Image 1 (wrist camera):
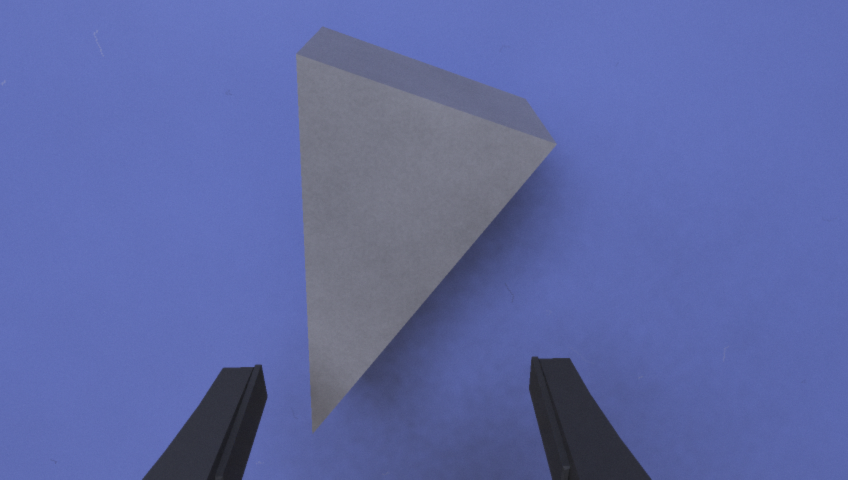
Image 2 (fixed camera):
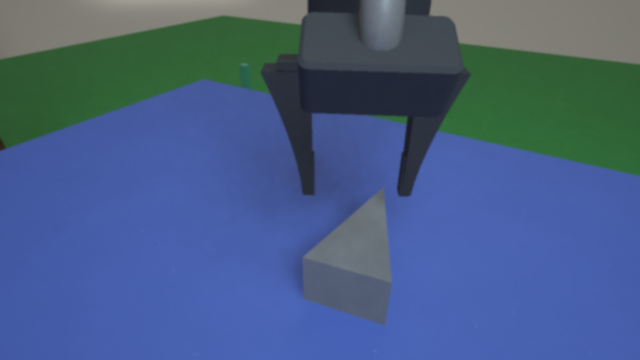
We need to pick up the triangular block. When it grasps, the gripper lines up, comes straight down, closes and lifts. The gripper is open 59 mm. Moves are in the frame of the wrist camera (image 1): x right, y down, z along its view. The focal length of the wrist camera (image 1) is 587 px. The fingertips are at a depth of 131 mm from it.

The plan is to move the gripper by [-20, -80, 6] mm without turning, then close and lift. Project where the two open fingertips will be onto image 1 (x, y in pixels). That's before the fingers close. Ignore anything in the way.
[186, 30] and [439, 24]

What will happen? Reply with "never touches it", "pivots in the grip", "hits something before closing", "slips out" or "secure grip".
slips out
